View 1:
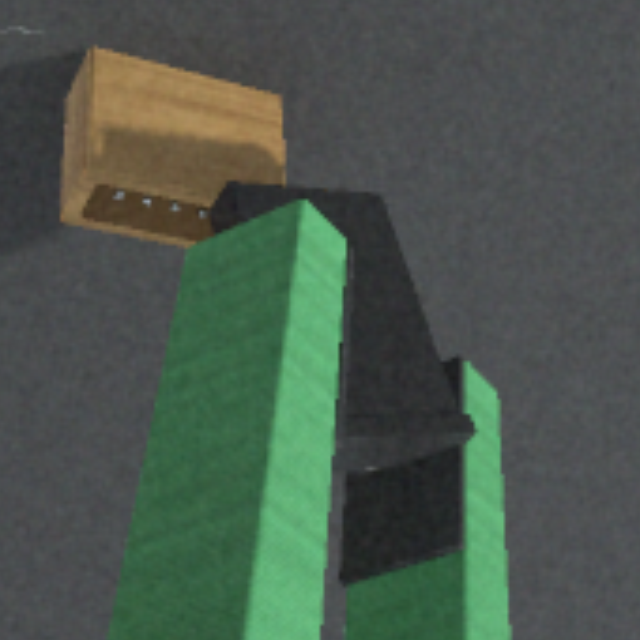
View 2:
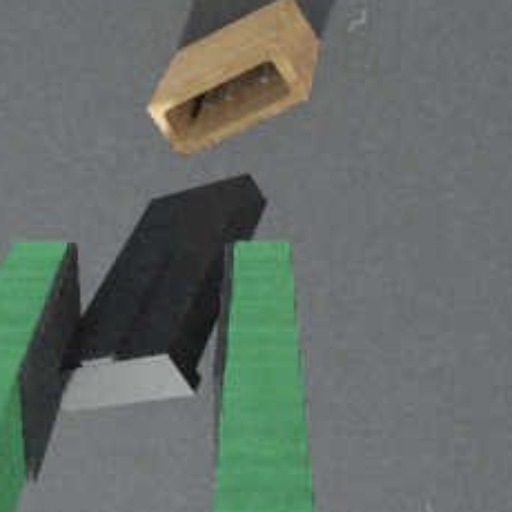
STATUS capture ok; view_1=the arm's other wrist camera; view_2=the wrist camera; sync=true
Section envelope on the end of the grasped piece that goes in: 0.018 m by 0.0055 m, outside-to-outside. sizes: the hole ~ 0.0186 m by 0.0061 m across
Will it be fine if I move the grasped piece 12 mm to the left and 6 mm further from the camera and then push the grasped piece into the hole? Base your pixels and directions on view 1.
No. Swing the grasped piece's back end 12° to the left and 3° nearer to the camera, pivoting on its tip. Roll it 2° anticlockwise, as seen from its back end. Then make that move, and push it straight in.

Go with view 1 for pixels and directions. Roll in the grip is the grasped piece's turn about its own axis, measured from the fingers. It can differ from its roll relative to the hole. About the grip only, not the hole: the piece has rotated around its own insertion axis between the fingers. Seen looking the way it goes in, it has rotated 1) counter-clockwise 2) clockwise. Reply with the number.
1

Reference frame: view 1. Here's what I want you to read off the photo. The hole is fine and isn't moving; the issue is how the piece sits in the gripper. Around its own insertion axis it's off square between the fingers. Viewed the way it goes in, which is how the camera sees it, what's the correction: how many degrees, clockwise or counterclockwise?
31 degrees clockwise
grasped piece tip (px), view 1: (296, 202)
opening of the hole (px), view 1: (175, 219)
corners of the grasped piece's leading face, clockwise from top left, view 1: (227, 178), (382, 192), (359, 223), (205, 212)
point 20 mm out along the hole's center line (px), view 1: (175, 380)
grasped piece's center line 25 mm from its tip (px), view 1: (364, 413)
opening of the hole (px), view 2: (226, 103)
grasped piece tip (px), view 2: (208, 200)
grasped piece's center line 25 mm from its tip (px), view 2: (130, 352)
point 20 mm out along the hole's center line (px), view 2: (194, 191)
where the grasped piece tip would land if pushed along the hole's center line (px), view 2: (212, 186)
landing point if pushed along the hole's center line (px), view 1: (294, 178)
